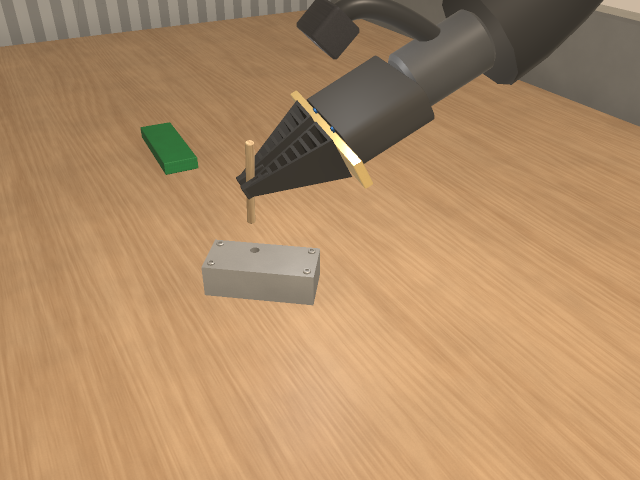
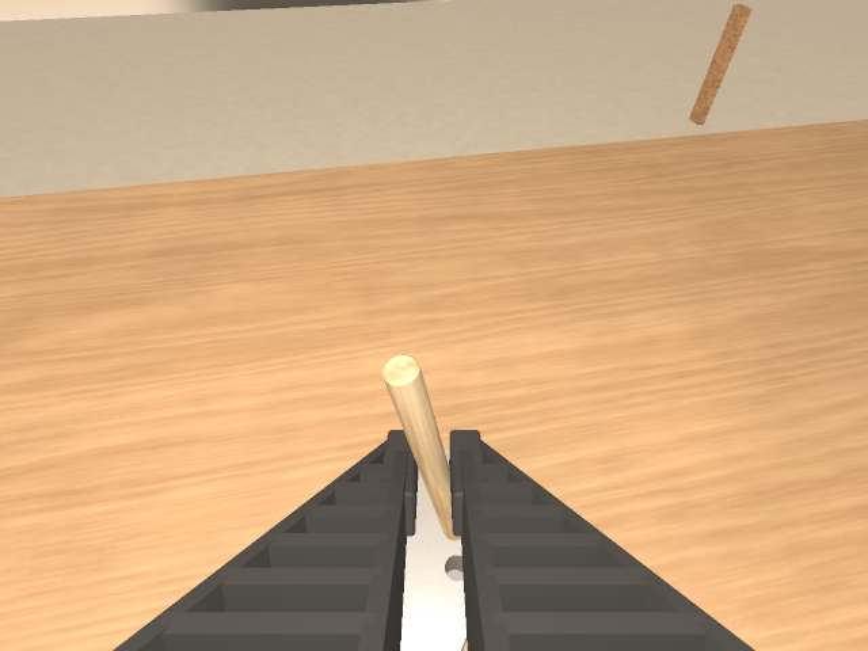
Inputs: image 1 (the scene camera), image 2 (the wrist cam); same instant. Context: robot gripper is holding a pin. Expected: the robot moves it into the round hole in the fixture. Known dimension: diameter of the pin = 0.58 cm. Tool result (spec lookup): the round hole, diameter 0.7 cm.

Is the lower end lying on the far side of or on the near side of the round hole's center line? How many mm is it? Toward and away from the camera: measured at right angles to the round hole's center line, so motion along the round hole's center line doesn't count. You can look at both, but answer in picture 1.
Near side, 1.6 mm

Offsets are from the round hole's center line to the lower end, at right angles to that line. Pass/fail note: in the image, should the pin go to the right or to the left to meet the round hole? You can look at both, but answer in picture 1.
To the right

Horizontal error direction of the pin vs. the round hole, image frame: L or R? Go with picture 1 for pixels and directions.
L

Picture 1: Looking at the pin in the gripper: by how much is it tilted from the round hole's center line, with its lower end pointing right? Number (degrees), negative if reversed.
-2

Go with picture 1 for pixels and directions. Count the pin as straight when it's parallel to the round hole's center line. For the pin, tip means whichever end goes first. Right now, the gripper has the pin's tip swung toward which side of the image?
Left

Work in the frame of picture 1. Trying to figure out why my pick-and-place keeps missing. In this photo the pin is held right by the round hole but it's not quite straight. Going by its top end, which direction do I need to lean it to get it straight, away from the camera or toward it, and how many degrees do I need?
Away from the camera, 9°
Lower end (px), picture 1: (251,221)
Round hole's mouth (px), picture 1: (254,250)
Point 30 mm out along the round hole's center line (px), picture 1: (252,215)
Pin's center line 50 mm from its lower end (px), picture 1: (249,163)
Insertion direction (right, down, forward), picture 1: [-0.01, 0.83, 0.56]
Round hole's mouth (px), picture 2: (456,567)
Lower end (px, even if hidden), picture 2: (455,529)
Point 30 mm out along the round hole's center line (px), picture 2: (461,529)
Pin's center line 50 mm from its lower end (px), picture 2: (419,424)
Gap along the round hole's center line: 25.9 mm
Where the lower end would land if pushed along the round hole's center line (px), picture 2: (452,562)
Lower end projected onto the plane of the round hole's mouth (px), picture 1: (253,251)

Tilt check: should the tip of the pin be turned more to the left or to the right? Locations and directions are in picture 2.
left

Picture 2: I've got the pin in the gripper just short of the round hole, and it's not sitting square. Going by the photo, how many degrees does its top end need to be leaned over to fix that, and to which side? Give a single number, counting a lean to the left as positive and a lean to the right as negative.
-9°

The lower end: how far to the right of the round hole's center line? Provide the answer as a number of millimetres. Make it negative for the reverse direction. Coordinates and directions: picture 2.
-1.5

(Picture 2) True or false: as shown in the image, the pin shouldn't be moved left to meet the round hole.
True
